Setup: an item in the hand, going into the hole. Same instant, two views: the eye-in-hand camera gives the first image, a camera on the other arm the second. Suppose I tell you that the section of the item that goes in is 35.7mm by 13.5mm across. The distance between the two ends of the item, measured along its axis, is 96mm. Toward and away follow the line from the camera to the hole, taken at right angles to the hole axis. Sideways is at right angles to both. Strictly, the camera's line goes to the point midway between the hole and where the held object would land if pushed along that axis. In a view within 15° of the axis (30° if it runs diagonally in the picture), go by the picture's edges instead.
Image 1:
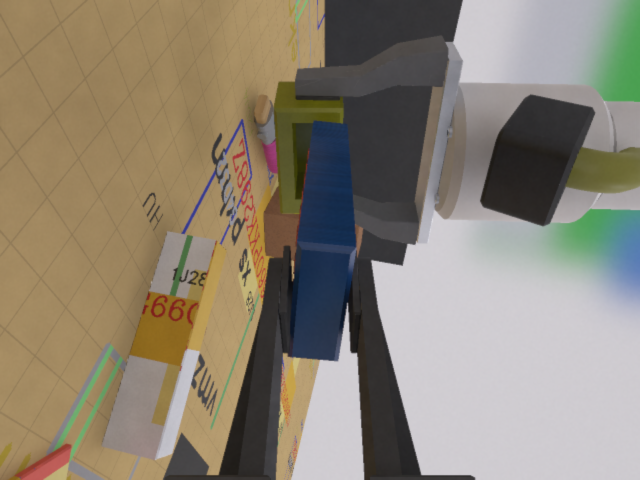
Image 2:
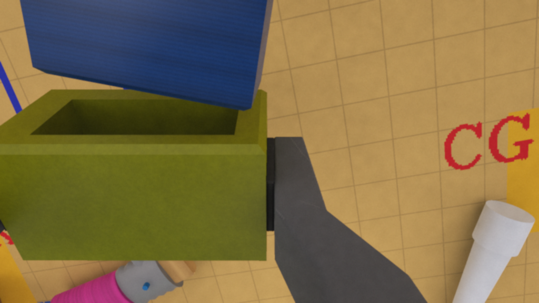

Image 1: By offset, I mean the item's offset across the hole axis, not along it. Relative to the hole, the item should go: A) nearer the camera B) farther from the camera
B

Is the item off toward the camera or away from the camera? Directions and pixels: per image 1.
toward the camera

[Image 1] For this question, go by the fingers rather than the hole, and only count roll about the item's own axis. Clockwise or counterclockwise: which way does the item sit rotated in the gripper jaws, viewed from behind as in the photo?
Clockwise

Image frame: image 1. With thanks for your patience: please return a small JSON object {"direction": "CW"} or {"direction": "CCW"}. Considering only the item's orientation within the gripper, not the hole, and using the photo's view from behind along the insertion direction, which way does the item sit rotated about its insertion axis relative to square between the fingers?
{"direction": "CW"}

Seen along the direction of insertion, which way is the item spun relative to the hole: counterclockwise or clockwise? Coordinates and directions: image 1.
It's spun clockwise.

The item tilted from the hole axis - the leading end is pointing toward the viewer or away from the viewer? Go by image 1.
away

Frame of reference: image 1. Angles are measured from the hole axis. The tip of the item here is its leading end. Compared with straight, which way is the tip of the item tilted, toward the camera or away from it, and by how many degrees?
Away from the camera, 9°

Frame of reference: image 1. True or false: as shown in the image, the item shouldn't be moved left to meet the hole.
False

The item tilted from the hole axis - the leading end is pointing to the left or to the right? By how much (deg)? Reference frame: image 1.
right, 1°

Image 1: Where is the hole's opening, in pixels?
(312, 163)

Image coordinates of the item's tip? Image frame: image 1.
(325, 163)

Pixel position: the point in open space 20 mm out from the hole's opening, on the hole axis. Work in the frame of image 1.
(311, 188)

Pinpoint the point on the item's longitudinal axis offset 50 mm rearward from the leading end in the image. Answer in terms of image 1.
(323, 219)

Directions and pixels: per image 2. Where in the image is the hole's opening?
(145, 115)

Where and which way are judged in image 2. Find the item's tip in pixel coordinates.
(157, 81)

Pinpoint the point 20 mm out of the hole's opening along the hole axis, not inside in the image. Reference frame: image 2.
(123, 14)

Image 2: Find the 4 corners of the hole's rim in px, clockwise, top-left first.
(29, 134), (71, 99), (240, 99), (234, 134)

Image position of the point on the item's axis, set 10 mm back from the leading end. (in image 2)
(157, 23)

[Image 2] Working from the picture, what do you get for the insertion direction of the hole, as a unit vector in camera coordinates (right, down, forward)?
[0.00, 0.85, 0.53]

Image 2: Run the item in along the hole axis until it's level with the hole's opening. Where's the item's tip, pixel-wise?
(166, 129)

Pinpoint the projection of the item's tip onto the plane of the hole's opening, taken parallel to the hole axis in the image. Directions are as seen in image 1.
(325, 151)

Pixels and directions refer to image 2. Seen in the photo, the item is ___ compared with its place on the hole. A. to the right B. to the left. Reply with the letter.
A

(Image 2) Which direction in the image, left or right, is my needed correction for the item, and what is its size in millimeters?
Left, 3 mm
